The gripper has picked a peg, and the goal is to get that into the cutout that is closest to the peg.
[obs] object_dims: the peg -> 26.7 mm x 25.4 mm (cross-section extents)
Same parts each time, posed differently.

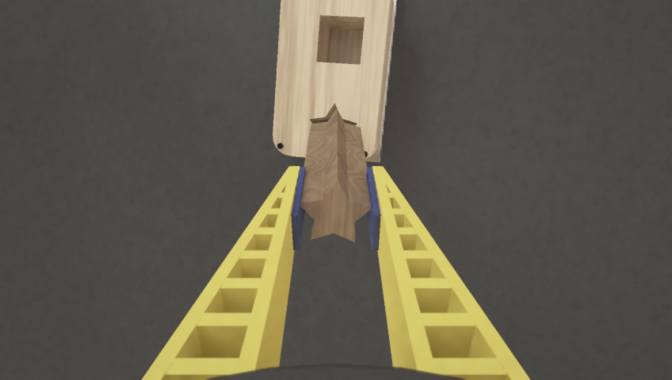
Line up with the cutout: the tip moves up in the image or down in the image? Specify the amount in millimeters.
2.1 mm up
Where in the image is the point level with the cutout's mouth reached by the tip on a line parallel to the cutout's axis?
(340, 133)

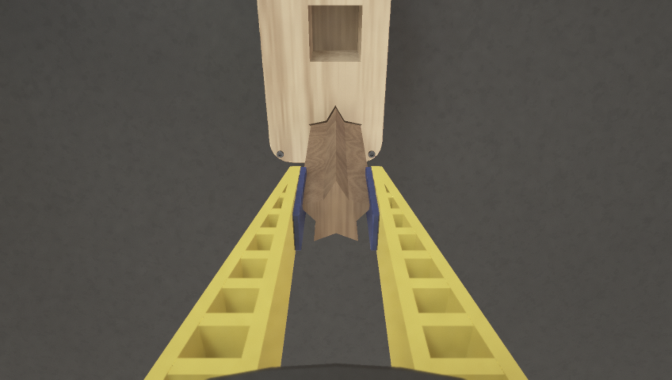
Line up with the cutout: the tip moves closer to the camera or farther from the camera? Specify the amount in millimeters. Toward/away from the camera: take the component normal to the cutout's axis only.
0.3 mm closer
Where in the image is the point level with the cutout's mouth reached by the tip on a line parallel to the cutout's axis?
(335, 133)

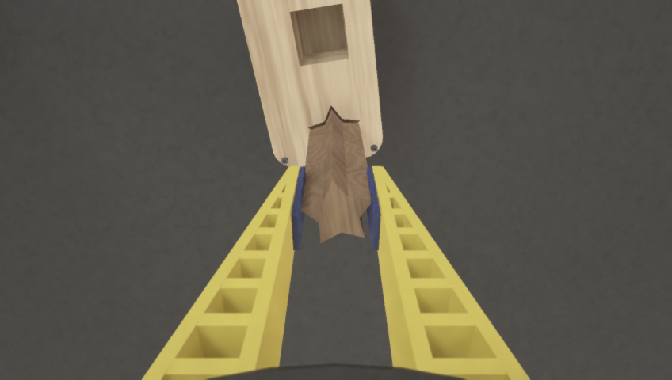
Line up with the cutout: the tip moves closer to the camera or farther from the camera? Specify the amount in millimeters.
0.4 mm closer
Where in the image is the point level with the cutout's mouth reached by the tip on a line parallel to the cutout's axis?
(335, 132)

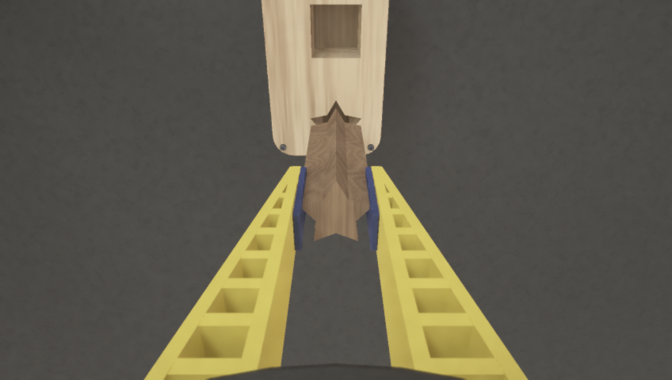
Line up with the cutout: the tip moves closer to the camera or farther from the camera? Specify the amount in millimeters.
0.0 mm
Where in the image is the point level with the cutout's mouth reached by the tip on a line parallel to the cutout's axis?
(336, 126)

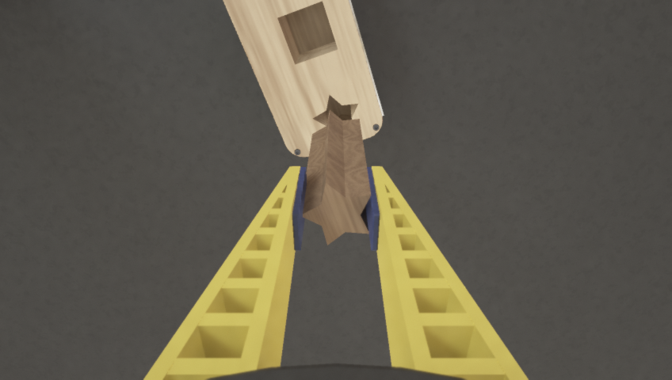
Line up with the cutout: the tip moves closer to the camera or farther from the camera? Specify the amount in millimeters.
0.0 mm
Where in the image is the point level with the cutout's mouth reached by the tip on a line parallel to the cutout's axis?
(338, 118)

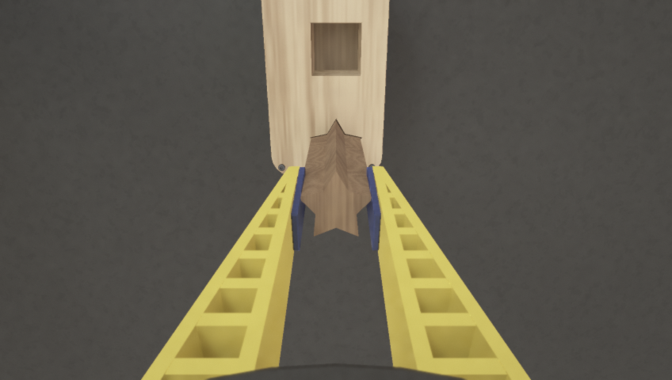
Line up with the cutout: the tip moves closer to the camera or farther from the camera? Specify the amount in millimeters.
0.4 mm farther
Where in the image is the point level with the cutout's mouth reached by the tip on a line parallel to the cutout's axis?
(335, 145)

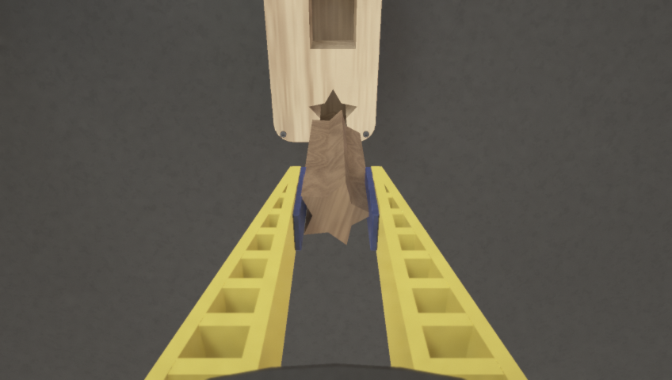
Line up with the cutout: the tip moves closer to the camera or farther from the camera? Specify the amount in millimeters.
2.0 mm closer
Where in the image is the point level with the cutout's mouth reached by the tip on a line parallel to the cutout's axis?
(334, 117)
